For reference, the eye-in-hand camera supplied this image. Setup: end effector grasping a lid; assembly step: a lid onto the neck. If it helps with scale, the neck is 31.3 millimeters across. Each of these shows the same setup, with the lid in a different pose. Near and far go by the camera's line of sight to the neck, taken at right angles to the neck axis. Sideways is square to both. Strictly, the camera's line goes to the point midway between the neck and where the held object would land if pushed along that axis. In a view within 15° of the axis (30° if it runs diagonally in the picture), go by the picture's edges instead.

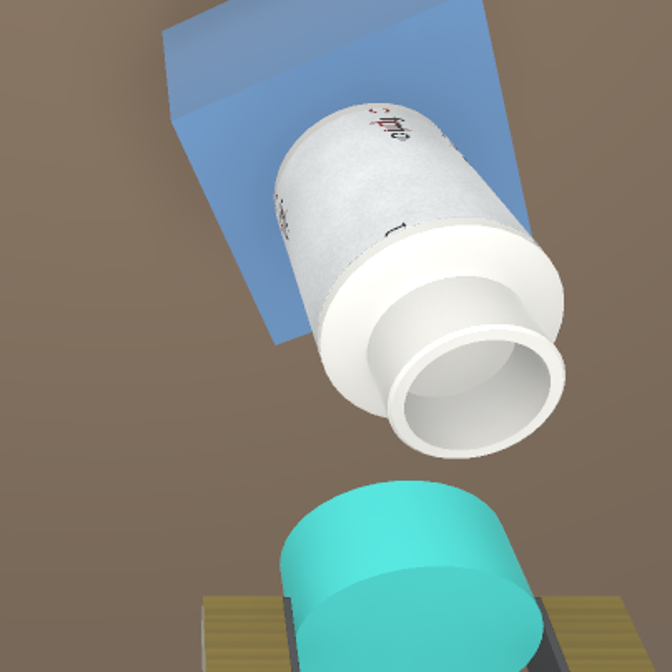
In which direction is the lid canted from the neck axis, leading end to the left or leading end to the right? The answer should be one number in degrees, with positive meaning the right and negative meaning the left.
2

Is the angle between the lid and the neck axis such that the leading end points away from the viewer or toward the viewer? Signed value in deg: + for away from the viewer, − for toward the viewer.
1

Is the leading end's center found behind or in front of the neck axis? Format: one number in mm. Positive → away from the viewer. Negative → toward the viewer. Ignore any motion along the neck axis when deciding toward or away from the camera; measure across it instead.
2.7
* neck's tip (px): (476, 397)
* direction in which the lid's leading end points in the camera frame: [0.00, -0.55, 0.84]

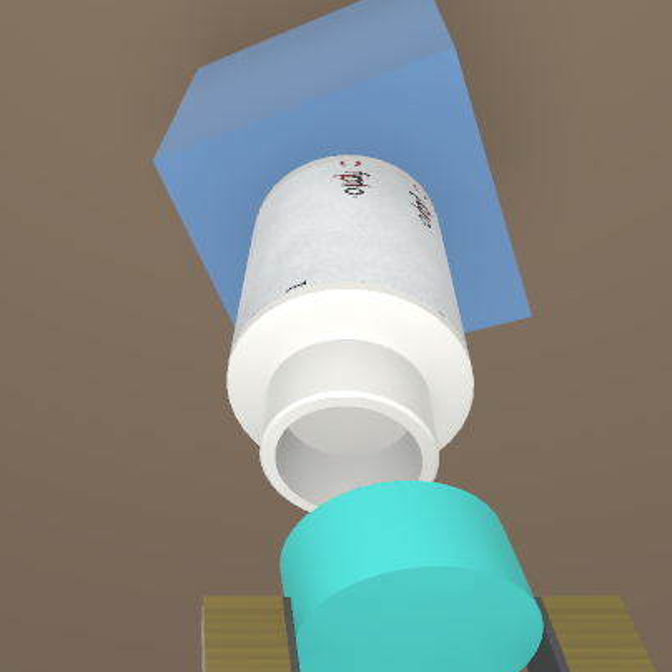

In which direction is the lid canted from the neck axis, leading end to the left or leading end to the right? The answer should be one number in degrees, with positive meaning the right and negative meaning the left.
-10

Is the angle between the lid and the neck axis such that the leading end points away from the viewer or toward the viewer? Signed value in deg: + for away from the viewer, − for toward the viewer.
-2

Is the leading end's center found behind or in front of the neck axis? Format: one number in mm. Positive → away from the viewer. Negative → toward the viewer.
3.9
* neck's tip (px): (347, 461)
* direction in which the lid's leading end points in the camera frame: [0.00, -0.55, 0.84]

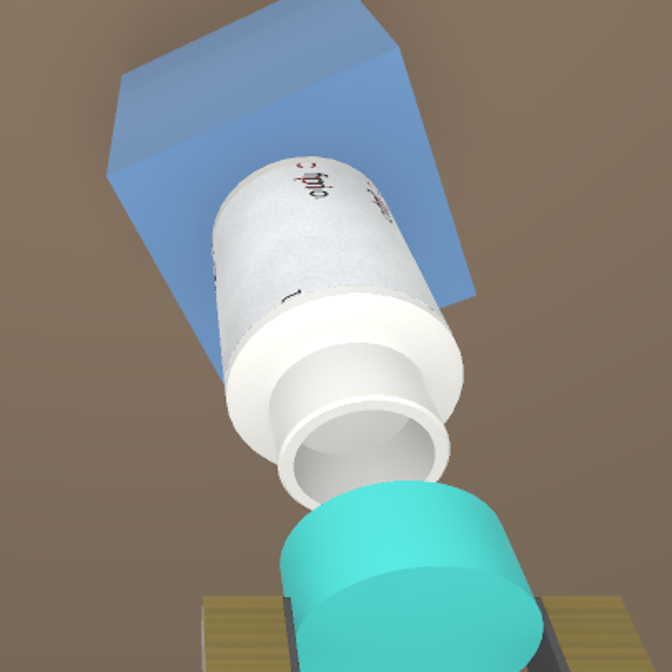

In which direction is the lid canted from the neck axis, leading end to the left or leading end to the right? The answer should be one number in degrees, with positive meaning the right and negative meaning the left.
0

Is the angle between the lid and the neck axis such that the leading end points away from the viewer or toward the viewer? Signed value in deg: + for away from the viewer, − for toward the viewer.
0

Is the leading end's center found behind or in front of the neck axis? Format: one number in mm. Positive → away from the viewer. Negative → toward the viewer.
0.0
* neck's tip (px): (363, 462)
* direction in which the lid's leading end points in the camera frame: [0.00, -0.55, 0.84]
